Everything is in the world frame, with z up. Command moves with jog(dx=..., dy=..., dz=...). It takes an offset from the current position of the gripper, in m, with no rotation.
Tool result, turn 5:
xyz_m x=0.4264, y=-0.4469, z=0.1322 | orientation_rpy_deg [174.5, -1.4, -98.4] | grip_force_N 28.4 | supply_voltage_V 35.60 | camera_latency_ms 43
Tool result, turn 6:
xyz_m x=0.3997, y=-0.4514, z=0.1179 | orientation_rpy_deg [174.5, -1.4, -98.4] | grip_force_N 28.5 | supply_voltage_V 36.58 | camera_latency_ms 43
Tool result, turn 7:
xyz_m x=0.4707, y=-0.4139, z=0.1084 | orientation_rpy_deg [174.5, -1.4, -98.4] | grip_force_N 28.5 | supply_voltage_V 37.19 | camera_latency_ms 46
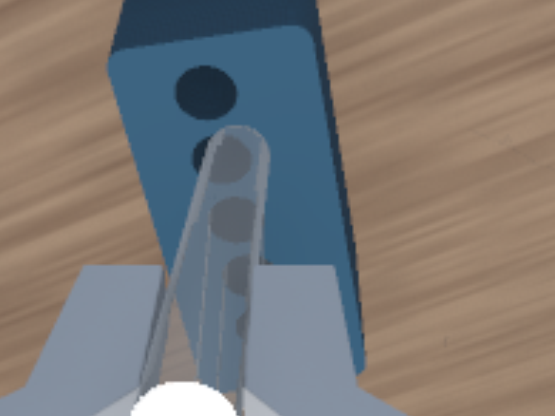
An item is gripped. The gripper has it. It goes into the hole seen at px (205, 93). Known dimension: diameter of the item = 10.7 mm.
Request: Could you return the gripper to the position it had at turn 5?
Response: jog(dx=-0.0443, dy=-0.0330, dz=0.0238)
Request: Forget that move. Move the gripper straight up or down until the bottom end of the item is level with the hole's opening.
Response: jog(dx=0.0000, dy=0.0000, dz=-0.0174)
